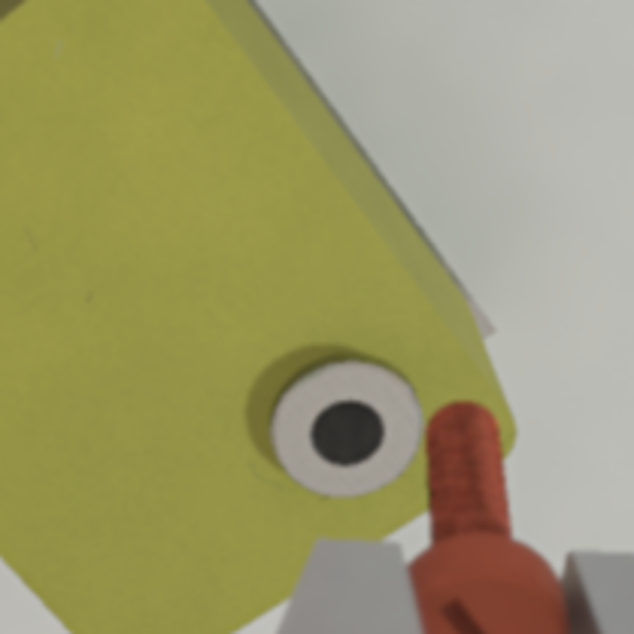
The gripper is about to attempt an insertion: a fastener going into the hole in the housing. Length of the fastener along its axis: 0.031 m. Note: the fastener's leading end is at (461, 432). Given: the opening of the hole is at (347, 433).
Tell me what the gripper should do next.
Swing the fastener's back end 6° right and 2° away from the camera, pivoting on its leading end. Shift the fastener 9.5 mm left and 14.8 mm away from the camera. Then guide it straight in.
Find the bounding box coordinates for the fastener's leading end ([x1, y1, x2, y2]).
[424, 399, 499, 464]
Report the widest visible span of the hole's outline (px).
76
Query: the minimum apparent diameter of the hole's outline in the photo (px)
66
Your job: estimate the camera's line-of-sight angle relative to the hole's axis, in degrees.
28
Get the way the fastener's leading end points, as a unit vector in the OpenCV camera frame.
[0.14, -0.53, 0.84]
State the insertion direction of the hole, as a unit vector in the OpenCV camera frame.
[0.02, -0.53, 0.84]
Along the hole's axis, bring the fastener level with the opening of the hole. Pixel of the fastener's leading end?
(406, 270)
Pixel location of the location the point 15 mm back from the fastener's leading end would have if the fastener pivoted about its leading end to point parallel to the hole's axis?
(494, 526)
